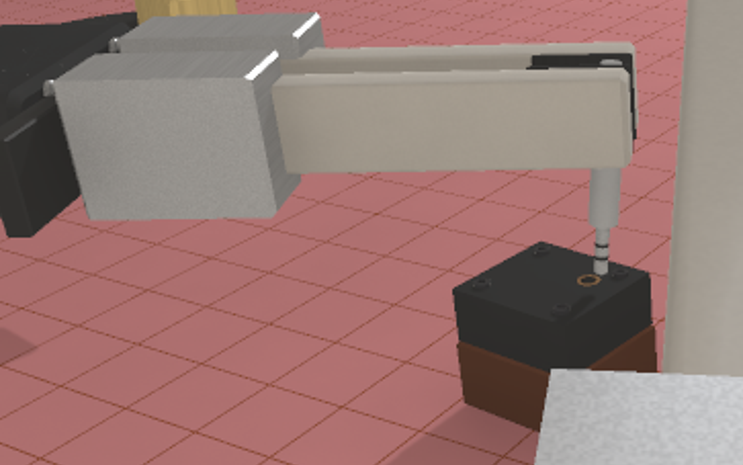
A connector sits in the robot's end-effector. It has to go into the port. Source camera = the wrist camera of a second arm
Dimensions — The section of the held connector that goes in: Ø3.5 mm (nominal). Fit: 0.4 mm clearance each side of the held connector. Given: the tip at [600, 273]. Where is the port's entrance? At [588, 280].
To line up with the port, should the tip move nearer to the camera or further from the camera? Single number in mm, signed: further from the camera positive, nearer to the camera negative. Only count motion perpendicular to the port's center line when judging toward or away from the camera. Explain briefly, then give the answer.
Tip at [600, 273], port at [588, 280]
Gap along the axis ≈ 4.2 mm
Pushed straight in, it lands at [601, 287]
Its miss has a component of 8.4 px nearer to the camera
Scale that way ≈ 1.73 px/mm
Offset = 8.4 / 1.73 = 4.9 mm
So: +4.9
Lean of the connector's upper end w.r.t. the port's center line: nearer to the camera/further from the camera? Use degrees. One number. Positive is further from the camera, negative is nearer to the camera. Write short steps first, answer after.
Tip at [600, 273]
50 mm back along its center line: [610, 82]
If it were straight, that would be at [587, 81]
The difference has a component of 0.7 px nearer to the camera
At about 1.29 px/mm, that's 0.7 / 1.29 = 0.5 mm
Its upper end leans asin(0.5 / 50) = 1° that way, so its tip points further from the camera
So: -1
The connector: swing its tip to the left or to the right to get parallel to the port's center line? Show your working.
Tip at [600, 273]
50 mm back along its center line: [610, 82]
If it were straight, that would be at [587, 81]
The difference has a component of 22.9 px to the right
At about 4.26 px/mm, that's 22.9 / 4.26 = 5.4 mm
Its upper end leans asin(5.4 / 50) = 6° that way, so its tip points to the left
So: Right
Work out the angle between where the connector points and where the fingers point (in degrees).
96
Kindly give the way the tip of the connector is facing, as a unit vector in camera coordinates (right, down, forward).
[-0.08, 0.88, 0.46]
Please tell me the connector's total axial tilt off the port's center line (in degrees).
6
